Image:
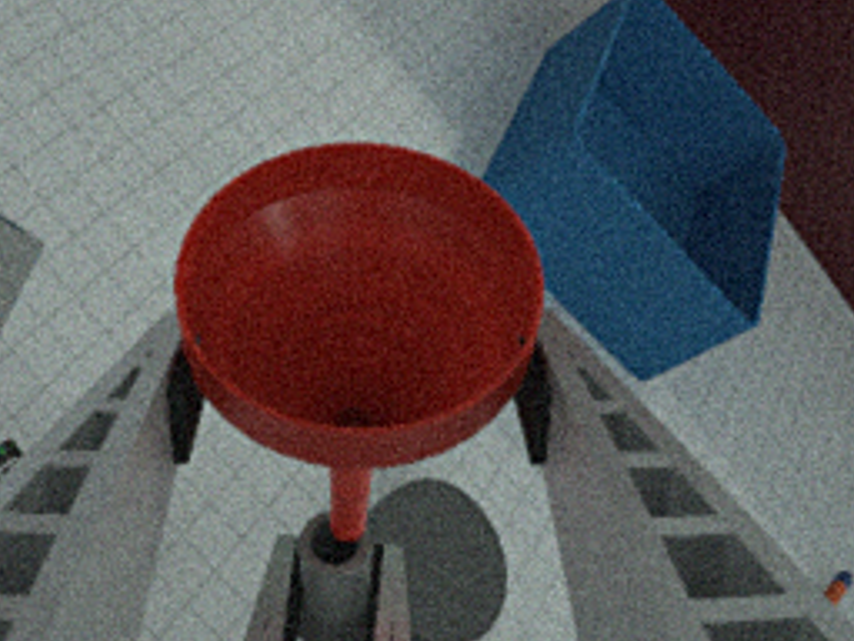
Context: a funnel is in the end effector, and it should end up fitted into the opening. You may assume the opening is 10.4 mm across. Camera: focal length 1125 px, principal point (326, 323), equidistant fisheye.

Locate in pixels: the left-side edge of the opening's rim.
(309, 543)
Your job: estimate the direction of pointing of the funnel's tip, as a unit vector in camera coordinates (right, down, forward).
[0.00, 0.59, 0.81]
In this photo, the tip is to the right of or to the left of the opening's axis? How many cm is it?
right, 0.29 cm
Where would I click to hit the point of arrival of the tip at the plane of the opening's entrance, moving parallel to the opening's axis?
(348, 526)
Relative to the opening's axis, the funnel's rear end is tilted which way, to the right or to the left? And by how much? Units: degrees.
right, 2°
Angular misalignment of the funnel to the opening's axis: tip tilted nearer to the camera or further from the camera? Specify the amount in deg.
nearer, 2°
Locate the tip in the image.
(348, 526)
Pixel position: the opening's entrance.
(334, 542)
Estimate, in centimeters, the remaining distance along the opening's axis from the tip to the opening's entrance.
0.03 cm
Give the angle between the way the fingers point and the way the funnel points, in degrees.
60°
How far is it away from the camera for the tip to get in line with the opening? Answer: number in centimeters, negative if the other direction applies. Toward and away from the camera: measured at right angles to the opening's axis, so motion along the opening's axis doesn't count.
-0.35
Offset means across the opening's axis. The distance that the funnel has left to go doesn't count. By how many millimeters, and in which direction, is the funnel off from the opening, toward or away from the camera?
3.5 mm away from the camera
